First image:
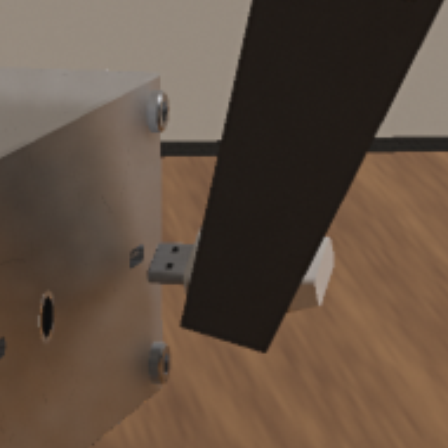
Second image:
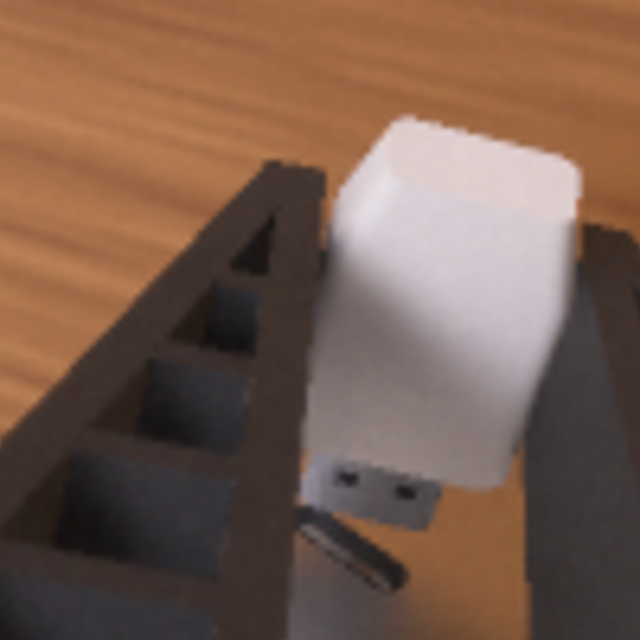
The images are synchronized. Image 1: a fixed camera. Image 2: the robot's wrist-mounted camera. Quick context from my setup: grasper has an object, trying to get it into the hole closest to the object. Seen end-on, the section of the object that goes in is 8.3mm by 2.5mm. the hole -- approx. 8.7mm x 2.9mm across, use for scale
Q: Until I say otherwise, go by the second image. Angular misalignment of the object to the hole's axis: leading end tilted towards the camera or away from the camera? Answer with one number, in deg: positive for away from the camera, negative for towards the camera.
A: 1.1
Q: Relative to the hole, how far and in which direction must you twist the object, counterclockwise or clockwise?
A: Twist it 31.8° clockwise.
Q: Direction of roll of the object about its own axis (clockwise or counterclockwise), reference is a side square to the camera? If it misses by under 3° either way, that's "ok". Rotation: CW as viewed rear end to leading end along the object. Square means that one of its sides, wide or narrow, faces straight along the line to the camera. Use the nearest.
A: Counterclockwise
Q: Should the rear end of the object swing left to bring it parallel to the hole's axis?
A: Yes
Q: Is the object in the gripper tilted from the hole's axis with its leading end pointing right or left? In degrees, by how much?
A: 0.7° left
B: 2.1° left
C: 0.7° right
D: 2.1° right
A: B
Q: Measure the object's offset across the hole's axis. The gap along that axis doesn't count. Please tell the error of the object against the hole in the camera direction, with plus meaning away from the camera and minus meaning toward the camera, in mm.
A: +0.9 mm
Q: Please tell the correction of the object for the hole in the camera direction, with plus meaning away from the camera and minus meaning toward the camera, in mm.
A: -0.9 mm
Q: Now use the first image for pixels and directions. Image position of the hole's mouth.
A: (136, 256)
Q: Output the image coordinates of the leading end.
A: (153, 262)
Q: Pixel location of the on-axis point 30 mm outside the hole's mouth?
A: (322, 264)
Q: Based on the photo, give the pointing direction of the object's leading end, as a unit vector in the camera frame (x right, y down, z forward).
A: [-0.95, -0.01, 0.31]
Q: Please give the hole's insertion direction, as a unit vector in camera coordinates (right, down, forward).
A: [-0.96, -0.01, 0.27]
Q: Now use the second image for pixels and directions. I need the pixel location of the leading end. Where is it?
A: (365, 507)
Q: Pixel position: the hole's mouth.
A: (348, 547)
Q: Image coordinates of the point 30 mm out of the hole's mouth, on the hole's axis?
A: (457, 175)
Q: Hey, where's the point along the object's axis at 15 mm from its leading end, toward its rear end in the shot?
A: (426, 334)
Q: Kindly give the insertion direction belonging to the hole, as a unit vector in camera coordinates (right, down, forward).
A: [-0.22, 0.78, 0.58]
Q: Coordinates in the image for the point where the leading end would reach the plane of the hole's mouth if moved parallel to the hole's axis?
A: (356, 539)
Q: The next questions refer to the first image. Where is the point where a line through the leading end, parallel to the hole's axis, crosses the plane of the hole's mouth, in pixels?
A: (136, 261)
